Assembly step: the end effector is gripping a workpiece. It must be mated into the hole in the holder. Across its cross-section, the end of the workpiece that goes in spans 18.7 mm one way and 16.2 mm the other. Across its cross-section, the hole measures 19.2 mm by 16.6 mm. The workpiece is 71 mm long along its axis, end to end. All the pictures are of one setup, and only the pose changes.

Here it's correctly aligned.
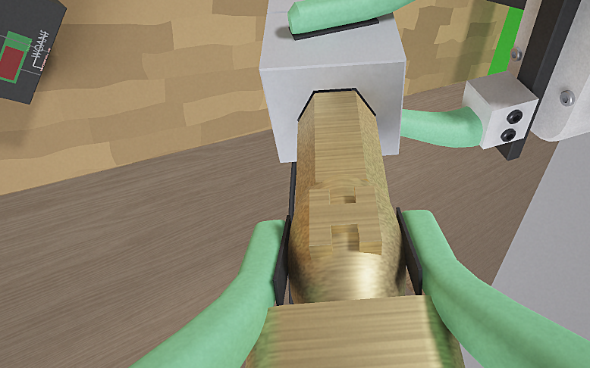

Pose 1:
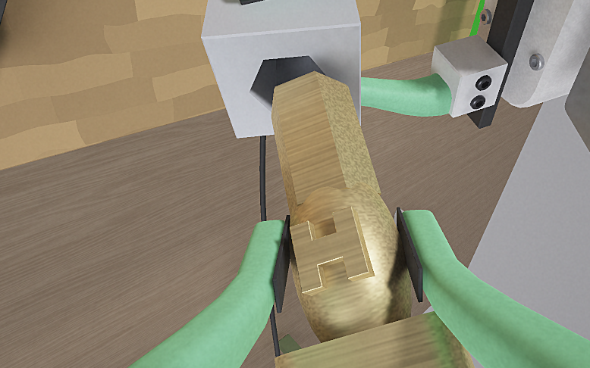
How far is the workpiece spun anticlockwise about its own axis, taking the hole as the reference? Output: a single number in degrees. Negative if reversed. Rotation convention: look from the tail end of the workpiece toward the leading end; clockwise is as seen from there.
17.0
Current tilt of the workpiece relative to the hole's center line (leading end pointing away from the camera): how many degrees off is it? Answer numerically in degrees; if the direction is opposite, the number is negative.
-11.2

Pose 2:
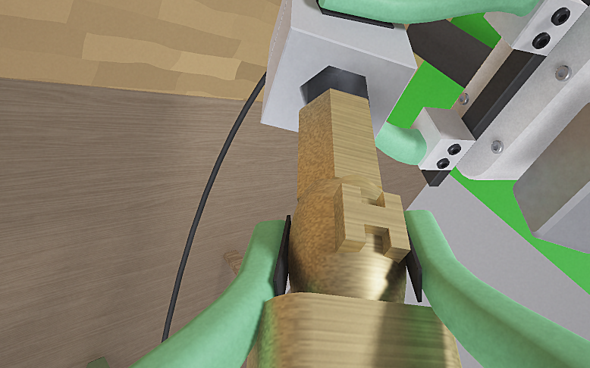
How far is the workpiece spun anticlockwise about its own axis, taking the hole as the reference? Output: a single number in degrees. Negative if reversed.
0.0
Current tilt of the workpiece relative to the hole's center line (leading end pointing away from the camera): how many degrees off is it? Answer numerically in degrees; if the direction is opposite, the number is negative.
0.0
